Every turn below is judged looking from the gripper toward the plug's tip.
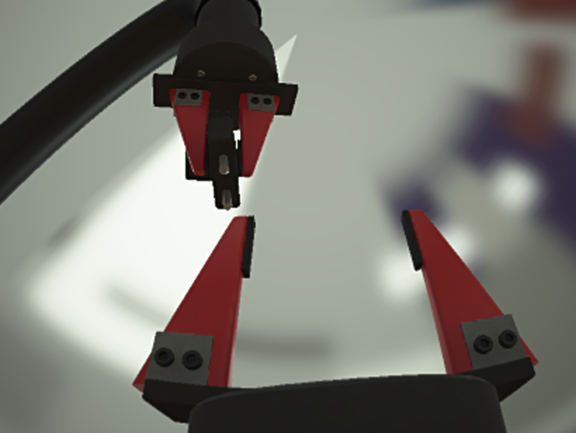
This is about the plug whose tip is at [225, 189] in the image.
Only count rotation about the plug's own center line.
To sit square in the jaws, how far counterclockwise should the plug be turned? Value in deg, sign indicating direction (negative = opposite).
8
